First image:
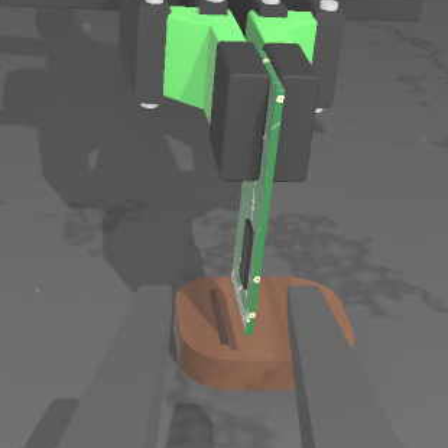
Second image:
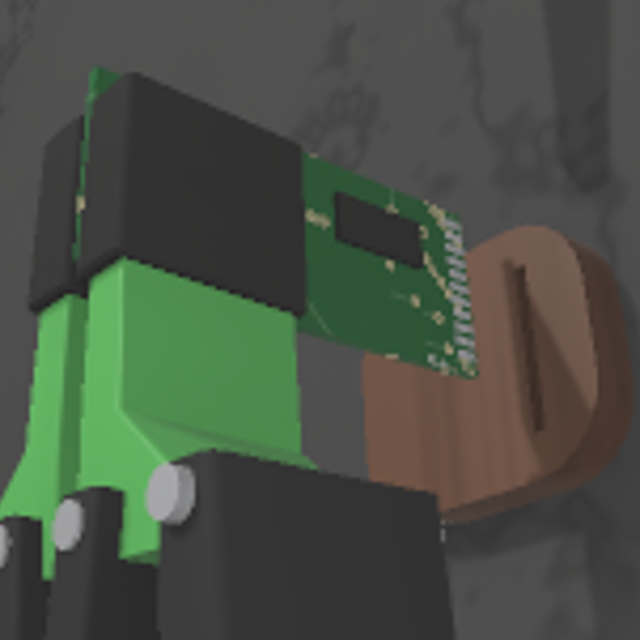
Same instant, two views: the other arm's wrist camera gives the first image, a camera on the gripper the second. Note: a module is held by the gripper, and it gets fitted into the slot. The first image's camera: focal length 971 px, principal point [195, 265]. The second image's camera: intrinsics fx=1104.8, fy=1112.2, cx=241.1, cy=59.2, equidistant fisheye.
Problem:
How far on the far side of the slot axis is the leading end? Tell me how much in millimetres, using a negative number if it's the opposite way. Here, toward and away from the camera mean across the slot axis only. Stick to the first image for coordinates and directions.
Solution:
-6.5

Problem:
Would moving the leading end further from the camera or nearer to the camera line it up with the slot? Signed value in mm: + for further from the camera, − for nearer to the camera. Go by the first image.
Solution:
6.5

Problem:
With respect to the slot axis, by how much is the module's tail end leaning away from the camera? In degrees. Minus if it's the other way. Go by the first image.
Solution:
1

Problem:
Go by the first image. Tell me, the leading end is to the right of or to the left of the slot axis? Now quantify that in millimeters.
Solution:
Right, 5.4 mm

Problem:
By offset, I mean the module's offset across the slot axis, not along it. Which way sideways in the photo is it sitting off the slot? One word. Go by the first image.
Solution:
right

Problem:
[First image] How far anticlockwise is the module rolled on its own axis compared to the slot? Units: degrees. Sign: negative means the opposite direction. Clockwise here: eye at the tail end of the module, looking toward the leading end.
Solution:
0
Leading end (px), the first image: [241, 306]
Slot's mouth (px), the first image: [218, 316]
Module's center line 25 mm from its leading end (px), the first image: [252, 216]
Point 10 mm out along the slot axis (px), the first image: [221, 283]
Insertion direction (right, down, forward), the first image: [-0.07, 0.85, 0.52]
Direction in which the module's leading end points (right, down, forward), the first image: [-0.08, 0.86, 0.51]
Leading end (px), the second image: [465, 296]
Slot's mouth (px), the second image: [529, 346]
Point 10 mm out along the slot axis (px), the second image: [482, 331]
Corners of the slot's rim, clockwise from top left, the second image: [513, 269], [524, 264], [545, 429], [534, 433]
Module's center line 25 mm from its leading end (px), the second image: [331, 249]
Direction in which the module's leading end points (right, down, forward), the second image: [0.80, 0.36, 0.48]
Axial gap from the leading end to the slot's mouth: 7.8 mm
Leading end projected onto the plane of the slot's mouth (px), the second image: [501, 309]
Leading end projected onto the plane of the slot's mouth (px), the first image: [238, 332]
